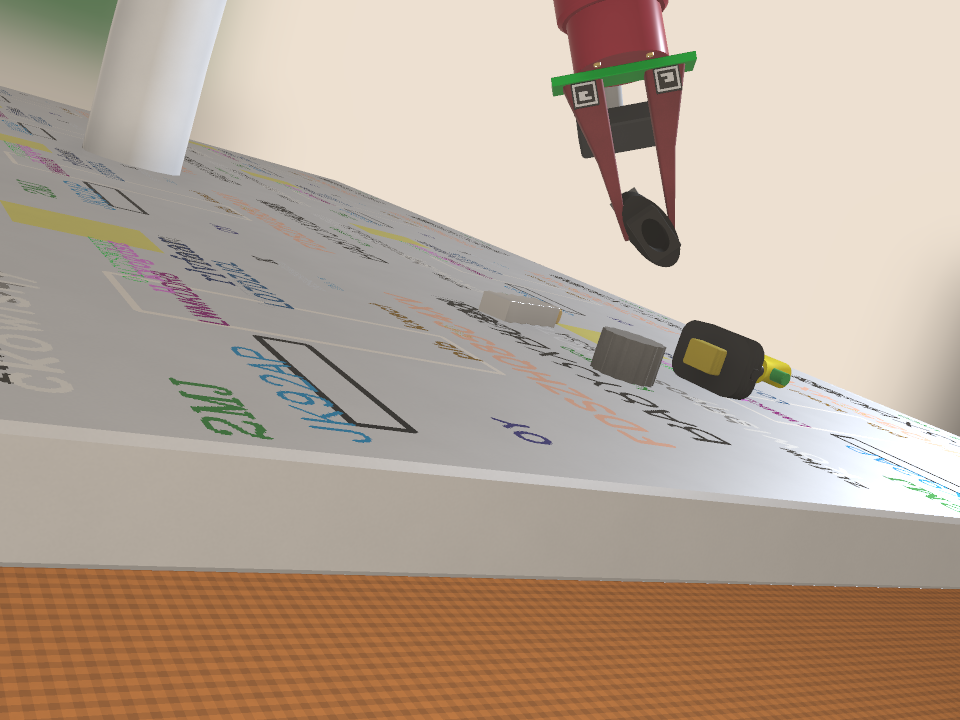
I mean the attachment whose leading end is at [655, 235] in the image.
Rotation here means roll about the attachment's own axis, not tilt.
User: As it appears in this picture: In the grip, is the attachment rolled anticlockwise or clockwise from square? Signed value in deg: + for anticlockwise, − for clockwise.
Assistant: 26
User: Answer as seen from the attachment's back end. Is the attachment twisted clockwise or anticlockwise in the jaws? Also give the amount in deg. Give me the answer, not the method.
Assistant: Clockwise, 26°
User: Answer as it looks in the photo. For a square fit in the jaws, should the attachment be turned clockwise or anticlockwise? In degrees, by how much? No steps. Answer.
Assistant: Clockwise, 26°
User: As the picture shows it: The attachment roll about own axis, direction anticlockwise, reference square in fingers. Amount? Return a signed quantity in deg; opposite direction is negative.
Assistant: 26
